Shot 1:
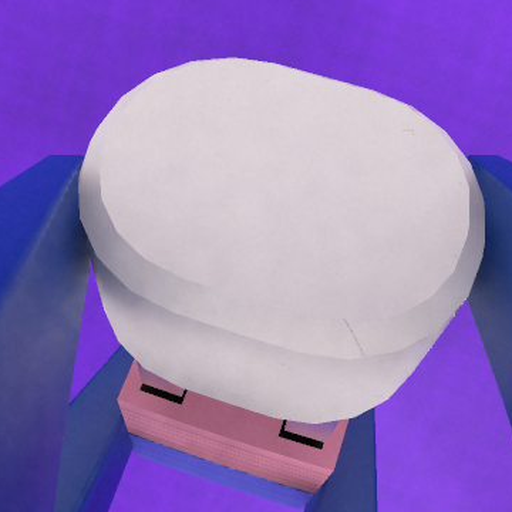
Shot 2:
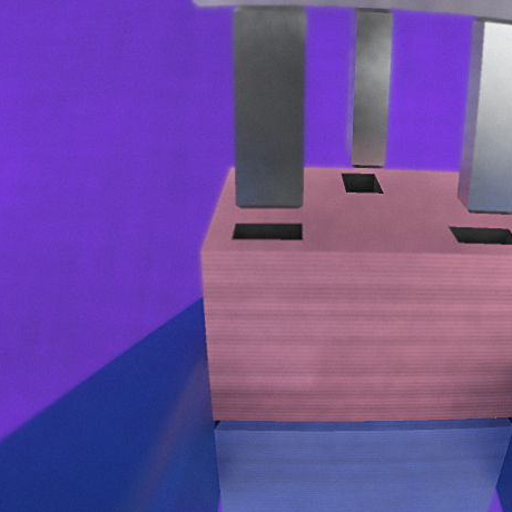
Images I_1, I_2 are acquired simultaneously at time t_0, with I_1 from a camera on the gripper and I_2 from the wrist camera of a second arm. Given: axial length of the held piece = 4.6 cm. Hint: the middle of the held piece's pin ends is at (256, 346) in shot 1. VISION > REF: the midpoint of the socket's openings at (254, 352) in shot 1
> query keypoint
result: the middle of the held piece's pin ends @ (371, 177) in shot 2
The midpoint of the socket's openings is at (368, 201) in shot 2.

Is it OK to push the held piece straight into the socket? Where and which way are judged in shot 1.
Yes. It's lined up and straight, so slide it straight in.
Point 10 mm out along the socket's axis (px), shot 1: (258, 327)
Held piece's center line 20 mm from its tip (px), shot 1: (267, 290)
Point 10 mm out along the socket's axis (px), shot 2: (373, 115)
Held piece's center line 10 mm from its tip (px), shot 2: (376, 89)
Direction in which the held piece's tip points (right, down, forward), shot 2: [-0.02, 0.88, 0.47]
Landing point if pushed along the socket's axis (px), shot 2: (370, 201)
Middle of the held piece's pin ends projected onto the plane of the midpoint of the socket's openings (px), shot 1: (255, 352)
